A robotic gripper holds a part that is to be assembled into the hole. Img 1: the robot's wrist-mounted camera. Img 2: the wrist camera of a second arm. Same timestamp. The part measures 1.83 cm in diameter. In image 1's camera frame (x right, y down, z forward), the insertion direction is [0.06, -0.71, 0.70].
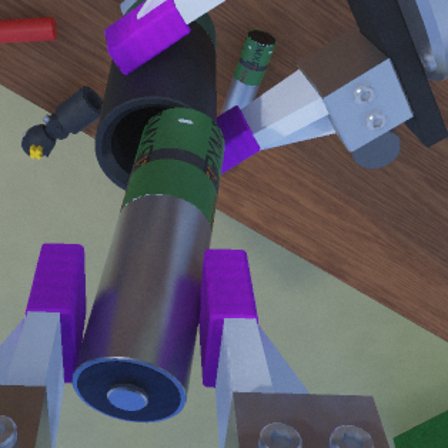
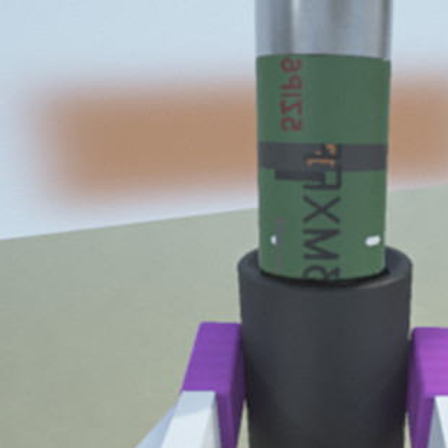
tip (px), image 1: (183, 142)
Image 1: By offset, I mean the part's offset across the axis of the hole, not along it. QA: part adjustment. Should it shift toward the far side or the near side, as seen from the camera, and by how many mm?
Far side, 3.7 mm
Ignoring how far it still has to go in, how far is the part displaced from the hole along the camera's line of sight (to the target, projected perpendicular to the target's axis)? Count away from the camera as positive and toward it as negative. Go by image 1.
-3.7 mm
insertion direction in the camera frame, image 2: [0.00, 0.91, 0.41]
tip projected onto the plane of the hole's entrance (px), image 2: (321, 274)
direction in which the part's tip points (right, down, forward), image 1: [0.16, -0.73, 0.66]
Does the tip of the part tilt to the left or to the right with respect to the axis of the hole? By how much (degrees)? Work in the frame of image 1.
right, 6 deg
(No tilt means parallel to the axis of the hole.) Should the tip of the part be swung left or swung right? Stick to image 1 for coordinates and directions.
It should be swung left.
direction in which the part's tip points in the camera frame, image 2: [-0.02, 0.95, 0.31]
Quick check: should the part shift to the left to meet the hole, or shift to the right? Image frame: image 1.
It should shift to the left.
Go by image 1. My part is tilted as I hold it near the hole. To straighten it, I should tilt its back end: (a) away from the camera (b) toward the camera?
b
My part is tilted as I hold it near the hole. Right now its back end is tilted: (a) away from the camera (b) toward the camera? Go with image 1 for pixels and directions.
a
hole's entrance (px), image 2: (325, 260)
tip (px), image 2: (321, 267)
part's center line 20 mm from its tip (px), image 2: (323, 124)
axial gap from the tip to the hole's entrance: 1.0 mm
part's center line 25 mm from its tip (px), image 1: (166, 219)
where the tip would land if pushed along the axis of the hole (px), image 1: (183, 139)
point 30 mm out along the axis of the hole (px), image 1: (146, 242)
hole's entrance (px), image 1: (155, 151)
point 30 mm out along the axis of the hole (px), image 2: (323, 52)
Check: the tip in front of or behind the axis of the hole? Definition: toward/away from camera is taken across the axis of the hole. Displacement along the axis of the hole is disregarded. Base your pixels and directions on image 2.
in front
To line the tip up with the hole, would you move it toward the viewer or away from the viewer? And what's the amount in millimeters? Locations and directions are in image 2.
away, 7.1 mm
